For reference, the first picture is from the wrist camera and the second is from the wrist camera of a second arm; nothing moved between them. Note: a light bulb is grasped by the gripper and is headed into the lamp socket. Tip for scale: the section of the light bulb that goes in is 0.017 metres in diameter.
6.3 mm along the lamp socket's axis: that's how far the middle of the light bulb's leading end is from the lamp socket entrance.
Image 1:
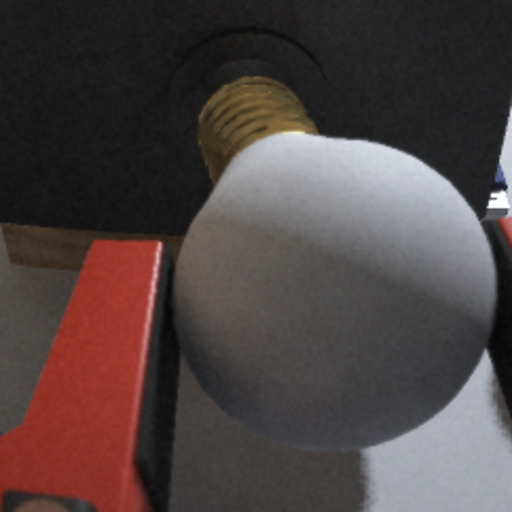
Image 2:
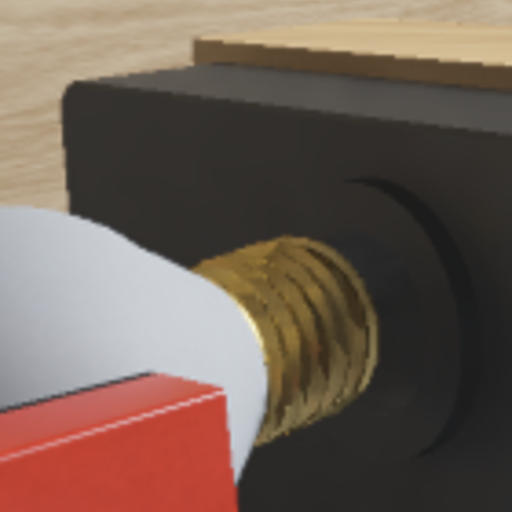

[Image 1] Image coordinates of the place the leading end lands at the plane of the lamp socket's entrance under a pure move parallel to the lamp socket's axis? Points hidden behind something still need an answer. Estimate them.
[248, 100]
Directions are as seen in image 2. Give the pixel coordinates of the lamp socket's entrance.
[363, 323]
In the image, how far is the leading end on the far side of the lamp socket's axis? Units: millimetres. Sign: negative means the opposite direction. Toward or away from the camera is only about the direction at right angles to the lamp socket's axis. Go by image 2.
-0.3
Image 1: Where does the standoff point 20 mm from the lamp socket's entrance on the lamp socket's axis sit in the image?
[250, 179]
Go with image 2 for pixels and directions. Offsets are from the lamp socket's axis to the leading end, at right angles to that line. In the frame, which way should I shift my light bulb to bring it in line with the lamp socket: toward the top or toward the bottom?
bottom
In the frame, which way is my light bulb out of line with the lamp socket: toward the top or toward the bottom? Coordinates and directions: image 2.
top
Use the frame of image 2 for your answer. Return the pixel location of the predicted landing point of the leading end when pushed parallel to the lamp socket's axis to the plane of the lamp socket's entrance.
[362, 311]
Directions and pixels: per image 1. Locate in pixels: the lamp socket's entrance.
[248, 107]
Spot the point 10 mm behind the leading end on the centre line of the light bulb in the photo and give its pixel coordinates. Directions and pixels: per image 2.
[240, 349]
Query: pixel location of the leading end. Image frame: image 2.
[310, 323]
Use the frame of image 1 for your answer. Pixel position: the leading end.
[248, 121]
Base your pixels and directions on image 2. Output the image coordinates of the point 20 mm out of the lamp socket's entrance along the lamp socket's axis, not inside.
[189, 366]
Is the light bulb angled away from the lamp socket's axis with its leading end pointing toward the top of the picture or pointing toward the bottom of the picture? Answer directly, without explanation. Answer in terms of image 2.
Up
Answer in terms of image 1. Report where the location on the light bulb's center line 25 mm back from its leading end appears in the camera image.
[298, 223]
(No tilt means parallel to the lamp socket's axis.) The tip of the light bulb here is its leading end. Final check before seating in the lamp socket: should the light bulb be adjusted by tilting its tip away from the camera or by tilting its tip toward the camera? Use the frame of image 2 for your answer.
It should be adjusted by tilting its tip 13° toward the camera.
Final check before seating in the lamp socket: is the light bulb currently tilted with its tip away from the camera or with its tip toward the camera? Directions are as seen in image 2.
It is tilted with its tip 13° away from the camera.
